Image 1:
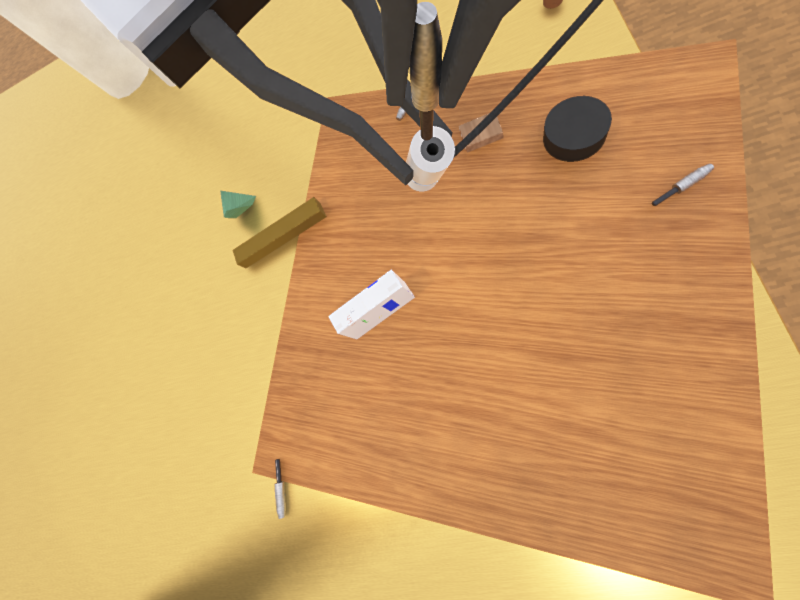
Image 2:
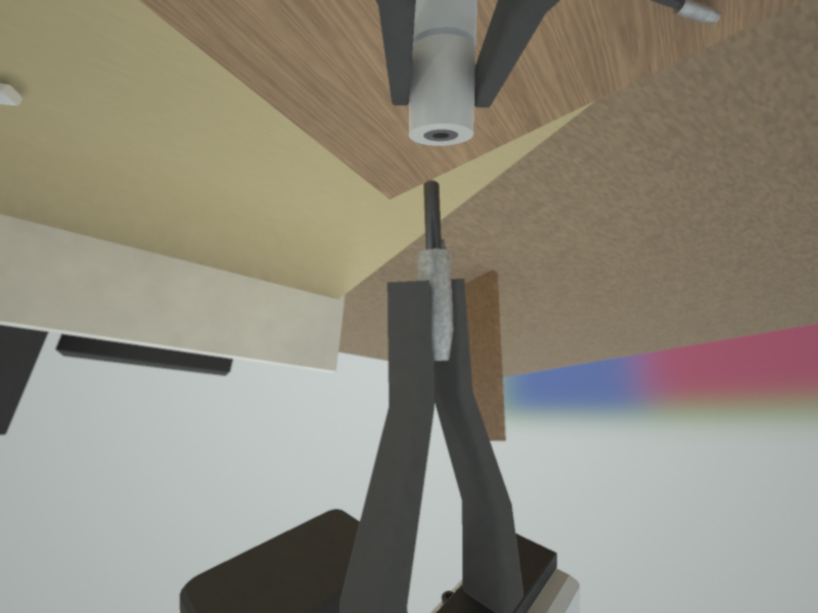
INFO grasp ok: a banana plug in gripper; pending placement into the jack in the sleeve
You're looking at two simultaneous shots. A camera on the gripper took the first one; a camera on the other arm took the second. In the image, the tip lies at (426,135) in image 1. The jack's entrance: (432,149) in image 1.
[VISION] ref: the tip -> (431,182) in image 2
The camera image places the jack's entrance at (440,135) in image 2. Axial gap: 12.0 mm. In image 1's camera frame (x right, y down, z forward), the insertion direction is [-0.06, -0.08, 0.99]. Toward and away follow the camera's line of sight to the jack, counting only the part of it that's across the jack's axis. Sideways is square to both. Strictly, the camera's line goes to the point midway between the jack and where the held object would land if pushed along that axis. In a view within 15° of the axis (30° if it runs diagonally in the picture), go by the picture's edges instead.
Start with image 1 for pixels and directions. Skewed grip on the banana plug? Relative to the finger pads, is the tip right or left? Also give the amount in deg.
9° right
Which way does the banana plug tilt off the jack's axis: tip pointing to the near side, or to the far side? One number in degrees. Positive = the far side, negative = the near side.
-7
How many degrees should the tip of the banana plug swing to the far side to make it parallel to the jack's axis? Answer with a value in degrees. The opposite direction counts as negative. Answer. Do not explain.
7
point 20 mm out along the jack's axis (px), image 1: (442,127)
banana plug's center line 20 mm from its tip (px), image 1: (426,93)
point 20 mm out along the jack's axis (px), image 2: (439,216)
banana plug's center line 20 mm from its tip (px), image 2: (434,261)
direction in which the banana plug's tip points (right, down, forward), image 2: [-0.03, -0.99, 0.12]
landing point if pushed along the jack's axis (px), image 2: (431,131)
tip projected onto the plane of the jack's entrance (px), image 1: (422,148)
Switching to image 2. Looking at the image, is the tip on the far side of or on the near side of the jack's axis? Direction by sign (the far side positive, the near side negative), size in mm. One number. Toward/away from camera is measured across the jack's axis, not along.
-3.0
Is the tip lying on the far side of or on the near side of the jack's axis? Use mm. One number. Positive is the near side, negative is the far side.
3.0
